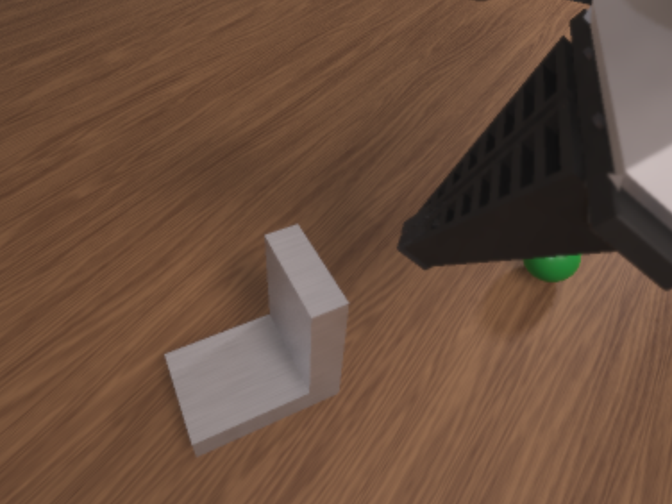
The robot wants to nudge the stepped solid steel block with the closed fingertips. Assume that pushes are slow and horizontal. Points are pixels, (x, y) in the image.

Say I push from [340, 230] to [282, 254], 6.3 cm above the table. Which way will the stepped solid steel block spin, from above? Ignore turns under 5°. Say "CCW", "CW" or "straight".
CCW
